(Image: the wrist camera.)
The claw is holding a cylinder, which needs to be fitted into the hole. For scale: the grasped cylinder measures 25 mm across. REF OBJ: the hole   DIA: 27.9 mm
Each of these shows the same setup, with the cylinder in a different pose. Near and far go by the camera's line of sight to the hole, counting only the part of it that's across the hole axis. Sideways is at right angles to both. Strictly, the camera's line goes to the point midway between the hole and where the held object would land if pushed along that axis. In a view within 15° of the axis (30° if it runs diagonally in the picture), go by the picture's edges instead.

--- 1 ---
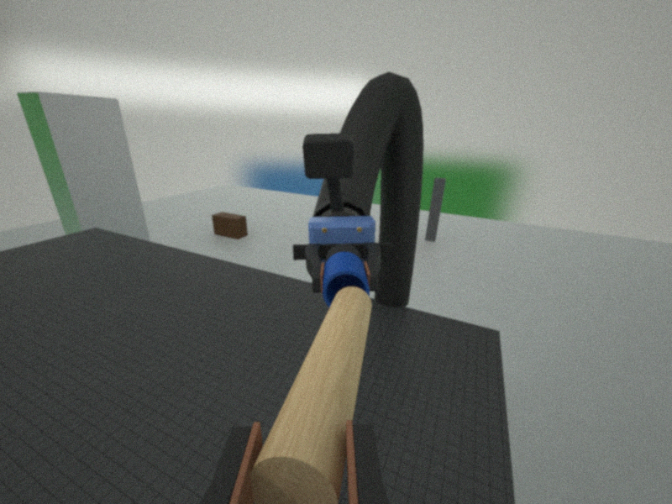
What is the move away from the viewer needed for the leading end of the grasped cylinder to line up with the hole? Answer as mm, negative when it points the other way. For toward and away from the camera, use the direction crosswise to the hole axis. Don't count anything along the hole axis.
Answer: -3.1
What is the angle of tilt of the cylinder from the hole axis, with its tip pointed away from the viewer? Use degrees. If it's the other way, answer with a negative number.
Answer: +4
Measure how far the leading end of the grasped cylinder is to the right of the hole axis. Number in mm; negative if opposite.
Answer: +3.3
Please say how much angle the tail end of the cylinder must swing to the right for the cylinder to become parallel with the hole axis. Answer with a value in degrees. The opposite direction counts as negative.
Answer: +11

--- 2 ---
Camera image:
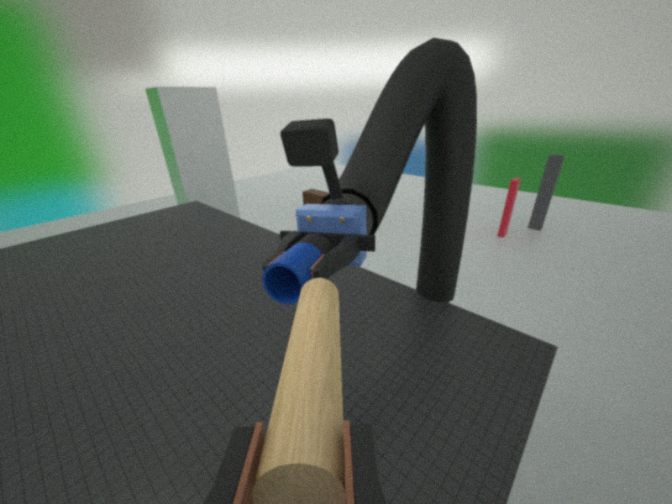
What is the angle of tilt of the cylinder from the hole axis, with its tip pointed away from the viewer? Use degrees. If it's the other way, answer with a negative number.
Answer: +15
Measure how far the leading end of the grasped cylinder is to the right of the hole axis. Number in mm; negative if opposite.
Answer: +24.0
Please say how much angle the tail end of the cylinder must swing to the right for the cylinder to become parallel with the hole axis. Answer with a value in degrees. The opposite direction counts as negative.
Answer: -11

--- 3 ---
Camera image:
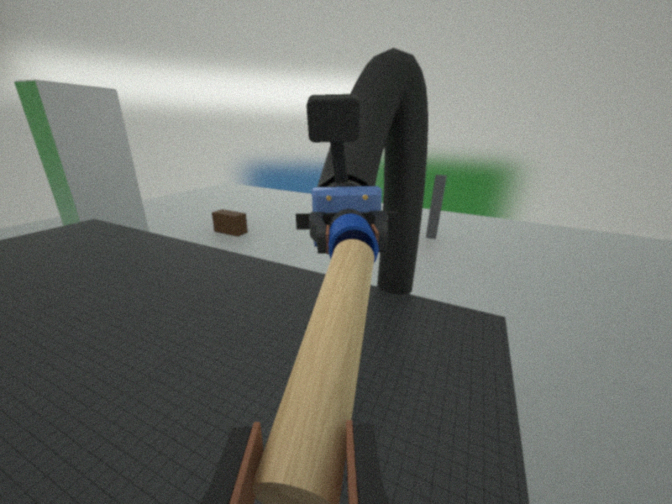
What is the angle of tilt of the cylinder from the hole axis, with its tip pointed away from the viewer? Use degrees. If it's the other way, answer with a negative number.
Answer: -13
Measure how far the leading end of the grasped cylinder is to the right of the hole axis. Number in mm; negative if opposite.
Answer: -0.9
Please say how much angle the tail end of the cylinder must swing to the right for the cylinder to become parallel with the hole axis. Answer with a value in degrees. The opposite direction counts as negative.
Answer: +14

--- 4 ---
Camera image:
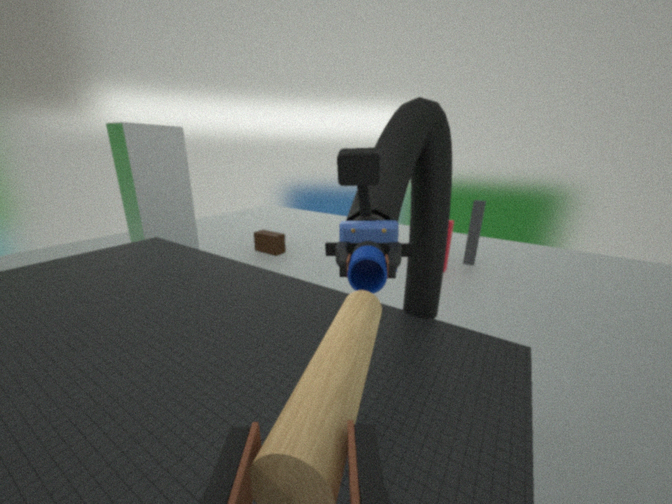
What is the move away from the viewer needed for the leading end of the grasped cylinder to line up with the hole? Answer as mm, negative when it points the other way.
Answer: -5.1
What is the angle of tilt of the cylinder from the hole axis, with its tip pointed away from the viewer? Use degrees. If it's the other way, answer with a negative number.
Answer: 0
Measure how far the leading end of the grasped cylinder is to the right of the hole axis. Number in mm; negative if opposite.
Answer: -1.9
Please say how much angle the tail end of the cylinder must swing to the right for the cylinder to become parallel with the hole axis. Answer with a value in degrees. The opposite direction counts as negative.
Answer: +8

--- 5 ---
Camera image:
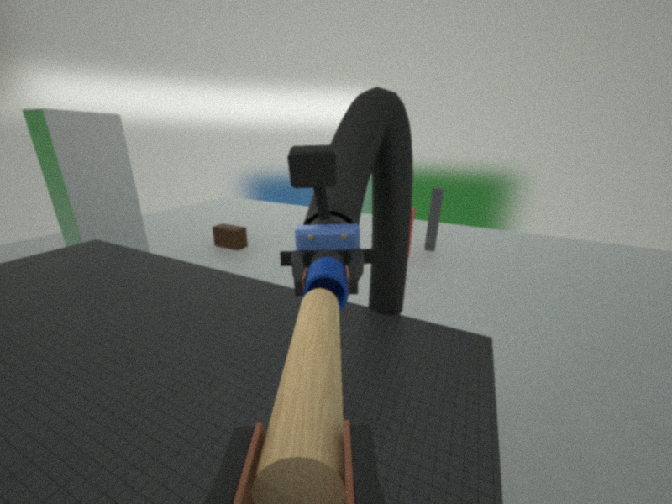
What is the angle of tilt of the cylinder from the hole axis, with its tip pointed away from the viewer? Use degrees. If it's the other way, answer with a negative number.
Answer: +2
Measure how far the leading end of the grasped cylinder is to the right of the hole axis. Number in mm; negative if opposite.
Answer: -3.3
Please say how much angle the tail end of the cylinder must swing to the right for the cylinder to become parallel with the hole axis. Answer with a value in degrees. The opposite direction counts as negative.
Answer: 0

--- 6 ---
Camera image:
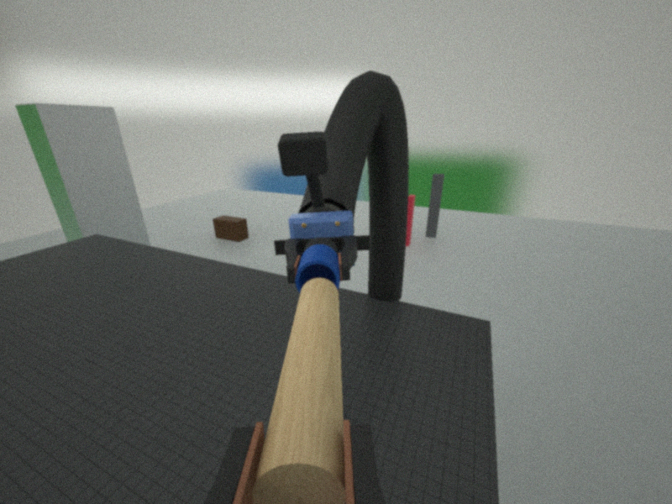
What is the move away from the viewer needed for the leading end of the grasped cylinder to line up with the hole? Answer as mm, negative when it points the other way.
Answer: +0.6
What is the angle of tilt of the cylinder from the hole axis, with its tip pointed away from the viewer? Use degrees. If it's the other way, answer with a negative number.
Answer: 0
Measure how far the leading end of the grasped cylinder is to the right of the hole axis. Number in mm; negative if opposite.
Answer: +2.4
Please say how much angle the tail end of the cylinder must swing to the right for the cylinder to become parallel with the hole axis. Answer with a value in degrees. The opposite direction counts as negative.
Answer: 0

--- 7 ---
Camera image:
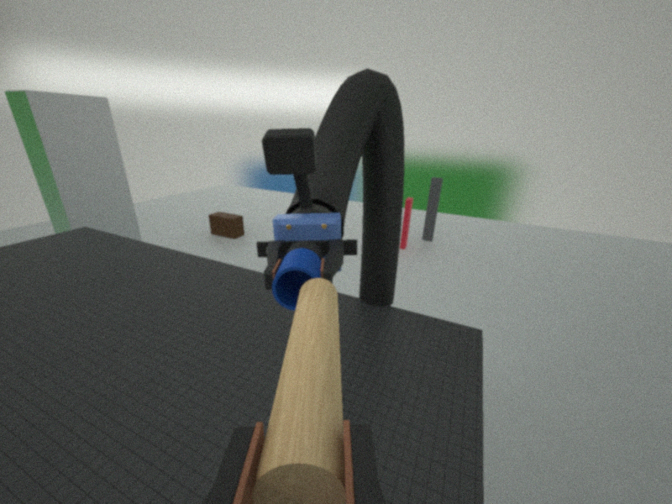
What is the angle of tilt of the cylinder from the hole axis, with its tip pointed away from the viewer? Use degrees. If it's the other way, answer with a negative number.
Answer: 0
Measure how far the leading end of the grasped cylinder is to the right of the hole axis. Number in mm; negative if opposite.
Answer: +15.6
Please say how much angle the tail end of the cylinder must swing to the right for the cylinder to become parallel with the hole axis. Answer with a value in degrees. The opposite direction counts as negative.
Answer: 0

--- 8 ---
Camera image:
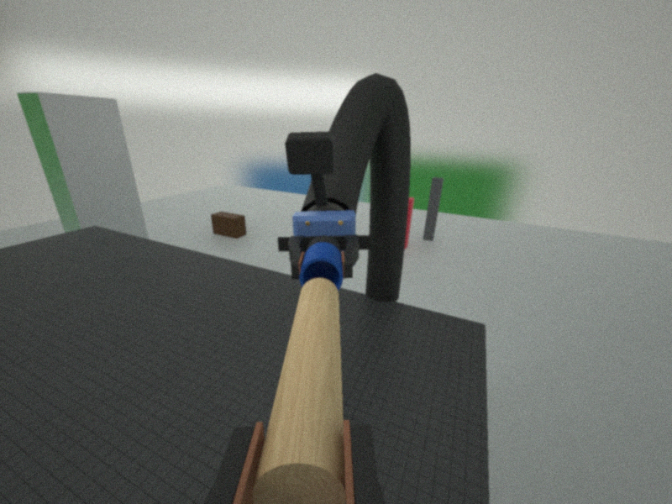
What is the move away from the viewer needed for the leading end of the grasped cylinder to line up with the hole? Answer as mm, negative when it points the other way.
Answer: 0.0
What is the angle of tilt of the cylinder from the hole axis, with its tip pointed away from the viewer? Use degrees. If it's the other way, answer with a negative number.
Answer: 0
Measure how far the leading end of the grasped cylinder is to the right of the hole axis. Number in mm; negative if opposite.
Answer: 0.0
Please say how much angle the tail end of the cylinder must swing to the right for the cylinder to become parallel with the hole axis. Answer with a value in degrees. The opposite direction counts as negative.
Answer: 0
